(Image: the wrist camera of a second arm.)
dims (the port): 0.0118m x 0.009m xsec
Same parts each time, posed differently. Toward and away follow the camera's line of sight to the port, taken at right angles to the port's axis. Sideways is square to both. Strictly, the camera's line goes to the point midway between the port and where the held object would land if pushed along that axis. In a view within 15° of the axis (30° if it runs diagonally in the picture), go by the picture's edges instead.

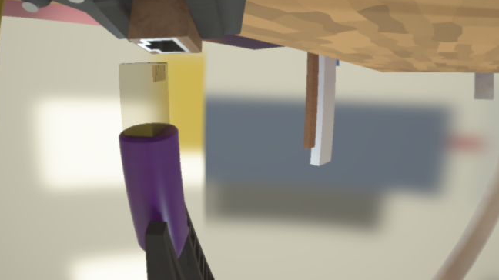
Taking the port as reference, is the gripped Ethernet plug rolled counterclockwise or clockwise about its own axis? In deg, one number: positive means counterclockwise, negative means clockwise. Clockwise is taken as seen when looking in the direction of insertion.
-0.7

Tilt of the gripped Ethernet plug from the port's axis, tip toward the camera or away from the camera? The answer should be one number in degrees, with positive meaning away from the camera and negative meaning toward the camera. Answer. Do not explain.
-10.3

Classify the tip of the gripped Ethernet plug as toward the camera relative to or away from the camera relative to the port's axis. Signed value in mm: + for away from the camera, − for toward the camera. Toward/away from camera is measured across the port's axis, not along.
-7

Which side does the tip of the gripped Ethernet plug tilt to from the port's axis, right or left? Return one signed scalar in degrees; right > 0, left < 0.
-4.2

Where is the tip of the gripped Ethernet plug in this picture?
(145, 62)

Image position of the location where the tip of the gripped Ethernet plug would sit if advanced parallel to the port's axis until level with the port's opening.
(147, 37)

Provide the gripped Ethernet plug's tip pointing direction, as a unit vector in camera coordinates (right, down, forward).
[0.00, -1.00, -0.09]

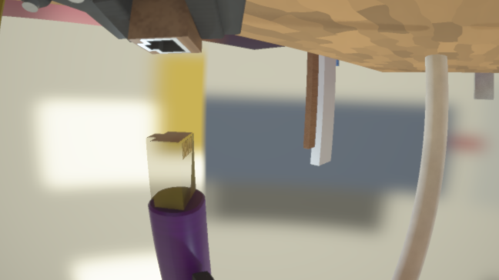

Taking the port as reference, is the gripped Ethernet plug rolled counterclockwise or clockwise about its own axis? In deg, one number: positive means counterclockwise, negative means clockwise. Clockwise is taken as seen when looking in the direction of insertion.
0.7

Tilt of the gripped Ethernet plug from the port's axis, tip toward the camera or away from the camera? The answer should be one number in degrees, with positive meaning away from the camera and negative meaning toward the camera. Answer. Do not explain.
-6.2

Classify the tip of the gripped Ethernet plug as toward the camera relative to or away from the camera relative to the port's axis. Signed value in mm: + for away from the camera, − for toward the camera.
-7

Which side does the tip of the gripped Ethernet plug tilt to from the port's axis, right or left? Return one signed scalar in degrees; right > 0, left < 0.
-1.9

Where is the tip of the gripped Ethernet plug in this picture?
(172, 136)

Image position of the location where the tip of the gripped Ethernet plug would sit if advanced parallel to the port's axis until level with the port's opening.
(175, 39)

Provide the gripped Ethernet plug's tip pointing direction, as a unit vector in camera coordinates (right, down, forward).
[0.01, -1.00, -0.01]

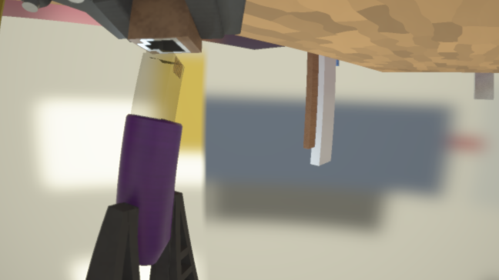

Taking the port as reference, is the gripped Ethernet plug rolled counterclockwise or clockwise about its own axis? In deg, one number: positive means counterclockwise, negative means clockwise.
-3.0

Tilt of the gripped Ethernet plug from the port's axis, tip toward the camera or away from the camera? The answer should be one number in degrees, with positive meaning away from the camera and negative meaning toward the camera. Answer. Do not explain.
3.4

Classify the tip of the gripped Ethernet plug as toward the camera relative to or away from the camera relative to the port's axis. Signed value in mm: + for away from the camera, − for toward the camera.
-2

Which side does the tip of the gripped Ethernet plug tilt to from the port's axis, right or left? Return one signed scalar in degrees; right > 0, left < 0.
8.9

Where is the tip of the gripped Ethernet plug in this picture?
(167, 57)

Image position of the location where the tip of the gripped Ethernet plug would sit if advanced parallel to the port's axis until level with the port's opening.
(167, 44)

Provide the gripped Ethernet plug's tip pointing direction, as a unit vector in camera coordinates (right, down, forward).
[0.12, -0.97, 0.21]

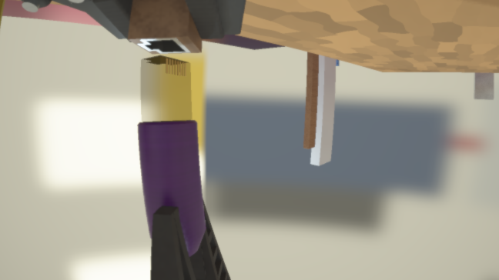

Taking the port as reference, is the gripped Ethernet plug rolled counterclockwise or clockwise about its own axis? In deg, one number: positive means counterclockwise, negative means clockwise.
22.7

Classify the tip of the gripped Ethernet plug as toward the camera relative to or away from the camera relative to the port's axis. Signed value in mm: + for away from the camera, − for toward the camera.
0

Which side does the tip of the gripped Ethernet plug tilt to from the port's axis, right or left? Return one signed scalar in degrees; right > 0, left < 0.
-2.9

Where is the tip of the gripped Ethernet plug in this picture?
(166, 60)

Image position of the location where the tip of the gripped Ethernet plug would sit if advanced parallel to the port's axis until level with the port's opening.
(167, 46)

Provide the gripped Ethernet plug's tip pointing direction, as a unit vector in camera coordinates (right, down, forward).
[-0.05, -0.99, 0.10]

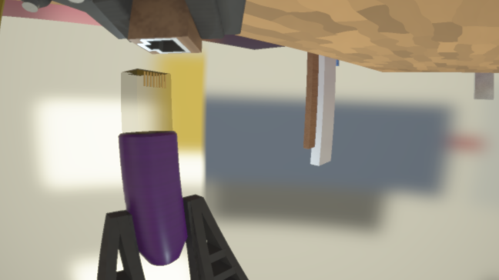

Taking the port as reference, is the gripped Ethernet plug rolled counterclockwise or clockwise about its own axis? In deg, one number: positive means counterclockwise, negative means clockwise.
24.9

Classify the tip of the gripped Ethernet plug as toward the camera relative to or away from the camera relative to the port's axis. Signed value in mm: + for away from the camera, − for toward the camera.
2

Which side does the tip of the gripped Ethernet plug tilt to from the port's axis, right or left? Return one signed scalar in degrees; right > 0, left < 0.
-2.9

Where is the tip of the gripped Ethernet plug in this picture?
(146, 72)

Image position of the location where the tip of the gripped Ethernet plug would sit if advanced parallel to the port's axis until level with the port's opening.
(148, 47)

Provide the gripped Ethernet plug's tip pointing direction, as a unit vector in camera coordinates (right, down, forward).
[-0.05, -0.99, 0.10]

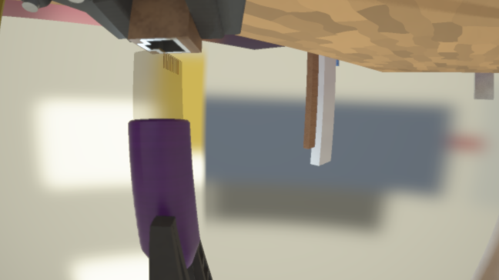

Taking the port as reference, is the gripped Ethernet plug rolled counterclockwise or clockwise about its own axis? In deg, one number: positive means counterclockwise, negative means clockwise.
9.4

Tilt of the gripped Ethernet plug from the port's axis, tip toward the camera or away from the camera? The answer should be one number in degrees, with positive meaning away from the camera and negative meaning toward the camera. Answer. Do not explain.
5.2

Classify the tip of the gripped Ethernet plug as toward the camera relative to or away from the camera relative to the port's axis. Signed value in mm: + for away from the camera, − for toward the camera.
-3

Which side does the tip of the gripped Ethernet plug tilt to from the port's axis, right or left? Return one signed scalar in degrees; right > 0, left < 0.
-2.3

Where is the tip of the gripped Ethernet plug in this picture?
(159, 56)

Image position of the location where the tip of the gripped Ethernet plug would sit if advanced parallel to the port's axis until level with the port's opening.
(160, 42)

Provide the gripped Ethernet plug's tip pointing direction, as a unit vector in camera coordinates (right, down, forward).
[-0.07, -0.98, 0.17]

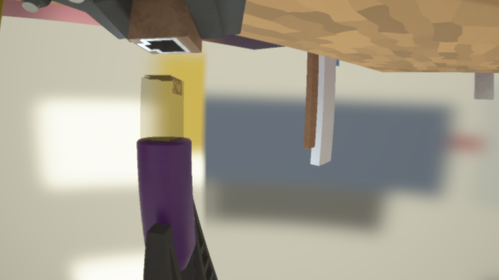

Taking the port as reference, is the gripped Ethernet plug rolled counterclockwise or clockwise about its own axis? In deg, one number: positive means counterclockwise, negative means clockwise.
0.0

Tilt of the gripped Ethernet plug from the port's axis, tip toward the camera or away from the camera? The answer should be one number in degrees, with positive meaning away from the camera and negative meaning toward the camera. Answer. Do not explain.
0.0

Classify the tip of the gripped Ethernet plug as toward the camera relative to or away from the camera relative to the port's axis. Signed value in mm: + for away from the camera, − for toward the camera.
0

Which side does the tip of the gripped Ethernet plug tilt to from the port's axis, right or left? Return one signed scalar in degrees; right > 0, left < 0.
0.0

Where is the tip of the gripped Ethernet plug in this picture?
(165, 78)

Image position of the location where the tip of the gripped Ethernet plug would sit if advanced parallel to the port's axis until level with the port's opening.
(167, 46)

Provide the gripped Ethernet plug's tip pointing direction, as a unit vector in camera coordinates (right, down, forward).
[0.00, -0.99, 0.11]

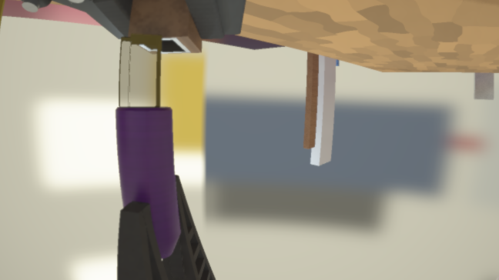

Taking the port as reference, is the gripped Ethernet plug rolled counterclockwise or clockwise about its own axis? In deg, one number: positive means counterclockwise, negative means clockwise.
-26.7

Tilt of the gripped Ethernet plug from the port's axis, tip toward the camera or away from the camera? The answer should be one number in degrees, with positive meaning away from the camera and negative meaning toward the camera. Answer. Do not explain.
-2.2

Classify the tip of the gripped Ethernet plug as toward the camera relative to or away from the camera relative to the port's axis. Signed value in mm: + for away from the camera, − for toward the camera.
-6

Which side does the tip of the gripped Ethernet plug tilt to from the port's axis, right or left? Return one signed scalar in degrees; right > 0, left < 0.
-1.8

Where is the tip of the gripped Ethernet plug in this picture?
(145, 39)

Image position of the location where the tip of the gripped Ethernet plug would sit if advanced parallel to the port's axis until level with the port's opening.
(145, 38)

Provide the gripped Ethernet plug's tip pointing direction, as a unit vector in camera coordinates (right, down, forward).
[-0.01, -1.00, 0.06]
